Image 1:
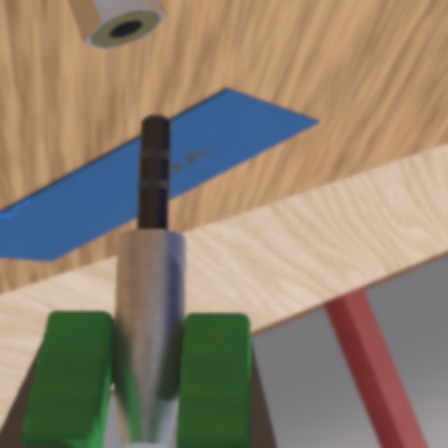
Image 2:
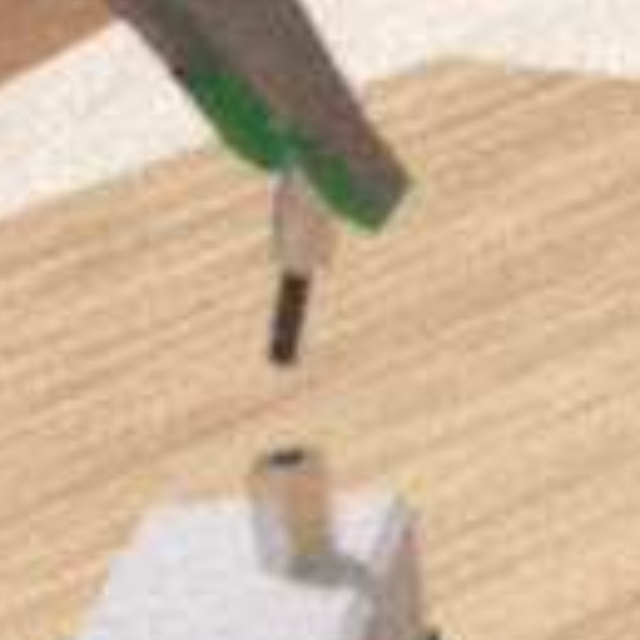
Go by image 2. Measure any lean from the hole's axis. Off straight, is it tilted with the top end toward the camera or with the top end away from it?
Top toward
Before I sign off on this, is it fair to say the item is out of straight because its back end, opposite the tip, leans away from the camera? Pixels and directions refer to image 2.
No
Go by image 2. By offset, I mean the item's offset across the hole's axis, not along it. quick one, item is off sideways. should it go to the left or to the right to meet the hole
to the left
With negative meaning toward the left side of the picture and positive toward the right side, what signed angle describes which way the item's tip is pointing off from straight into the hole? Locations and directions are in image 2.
-14°
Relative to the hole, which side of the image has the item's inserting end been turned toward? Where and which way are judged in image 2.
Left
